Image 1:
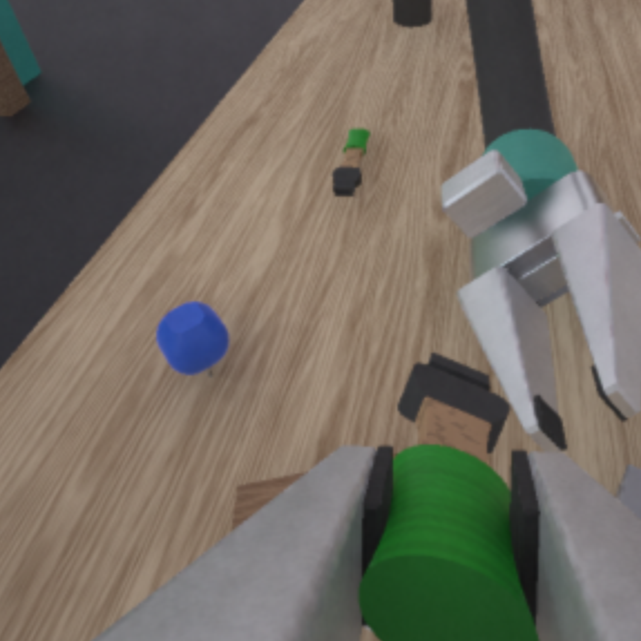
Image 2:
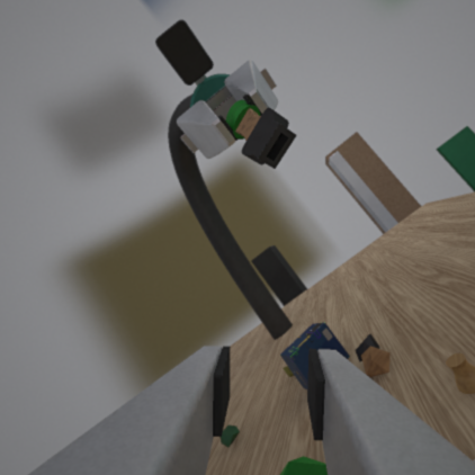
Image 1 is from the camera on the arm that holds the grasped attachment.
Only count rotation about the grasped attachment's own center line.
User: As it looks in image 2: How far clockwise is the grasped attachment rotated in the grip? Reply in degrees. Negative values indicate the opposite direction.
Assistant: -21
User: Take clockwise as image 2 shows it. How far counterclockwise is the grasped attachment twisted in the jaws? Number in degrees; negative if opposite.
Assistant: 21
